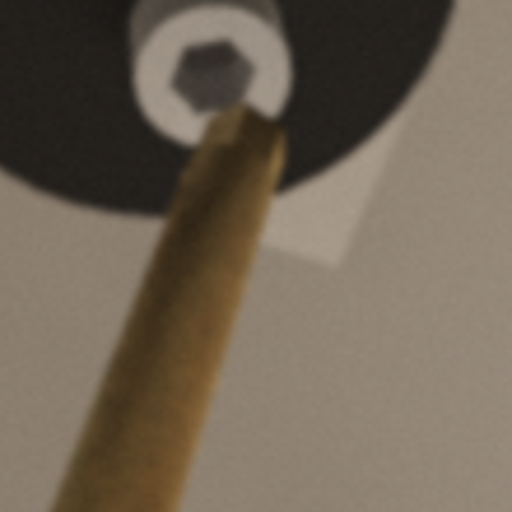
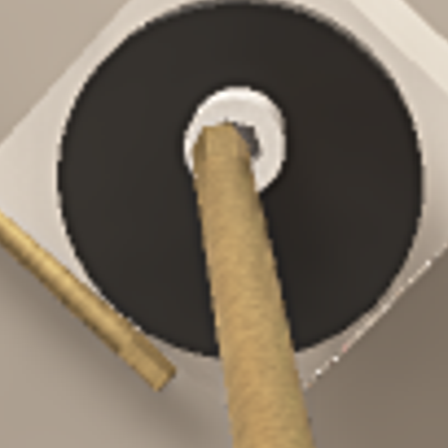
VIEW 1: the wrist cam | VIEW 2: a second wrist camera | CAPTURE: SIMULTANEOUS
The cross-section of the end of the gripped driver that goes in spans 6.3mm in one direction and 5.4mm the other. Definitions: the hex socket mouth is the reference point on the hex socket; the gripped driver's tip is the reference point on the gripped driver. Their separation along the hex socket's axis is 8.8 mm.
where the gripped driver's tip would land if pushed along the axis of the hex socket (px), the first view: (234, 88)
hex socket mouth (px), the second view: (234, 147)
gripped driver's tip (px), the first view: (244, 140)
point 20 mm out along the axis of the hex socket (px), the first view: (235, 201)
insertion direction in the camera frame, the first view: [0.03, -0.46, 0.89]
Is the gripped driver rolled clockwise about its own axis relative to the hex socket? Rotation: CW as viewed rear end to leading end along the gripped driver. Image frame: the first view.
no
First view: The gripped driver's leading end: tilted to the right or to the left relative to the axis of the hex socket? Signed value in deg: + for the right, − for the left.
10
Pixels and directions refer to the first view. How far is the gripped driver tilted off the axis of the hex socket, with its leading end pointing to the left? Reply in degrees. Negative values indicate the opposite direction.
-10
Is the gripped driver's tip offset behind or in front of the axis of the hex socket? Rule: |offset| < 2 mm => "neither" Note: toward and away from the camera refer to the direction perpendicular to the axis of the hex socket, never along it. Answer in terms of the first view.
neither
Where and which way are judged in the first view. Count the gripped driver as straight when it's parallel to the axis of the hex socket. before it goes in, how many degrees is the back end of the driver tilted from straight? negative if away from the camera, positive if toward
+10°
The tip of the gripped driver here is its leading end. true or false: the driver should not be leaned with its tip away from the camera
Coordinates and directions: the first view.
true
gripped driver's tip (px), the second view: (219, 146)
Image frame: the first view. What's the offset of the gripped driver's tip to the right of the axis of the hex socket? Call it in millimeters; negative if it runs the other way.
1.4
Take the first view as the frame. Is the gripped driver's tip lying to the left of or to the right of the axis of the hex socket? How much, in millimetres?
1.4 mm right
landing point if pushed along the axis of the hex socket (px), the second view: (224, 134)
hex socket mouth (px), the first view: (212, 77)
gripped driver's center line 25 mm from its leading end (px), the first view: (201, 265)
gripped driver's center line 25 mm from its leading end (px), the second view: (235, 237)
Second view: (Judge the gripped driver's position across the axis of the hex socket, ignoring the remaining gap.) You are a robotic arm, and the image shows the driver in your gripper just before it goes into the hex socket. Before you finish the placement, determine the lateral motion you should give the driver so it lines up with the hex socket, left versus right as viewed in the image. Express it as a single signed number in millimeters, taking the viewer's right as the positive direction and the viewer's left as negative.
+1.1 mm
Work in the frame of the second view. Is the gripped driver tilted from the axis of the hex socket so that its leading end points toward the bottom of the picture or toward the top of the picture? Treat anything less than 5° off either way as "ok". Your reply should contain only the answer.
up
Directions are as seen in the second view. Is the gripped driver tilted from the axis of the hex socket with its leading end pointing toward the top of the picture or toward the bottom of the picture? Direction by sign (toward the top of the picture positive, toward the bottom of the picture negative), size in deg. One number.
12
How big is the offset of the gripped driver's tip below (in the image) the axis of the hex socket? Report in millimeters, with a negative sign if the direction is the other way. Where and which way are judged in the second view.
-1.5
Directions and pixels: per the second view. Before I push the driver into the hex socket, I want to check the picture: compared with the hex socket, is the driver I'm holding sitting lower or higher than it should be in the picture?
higher
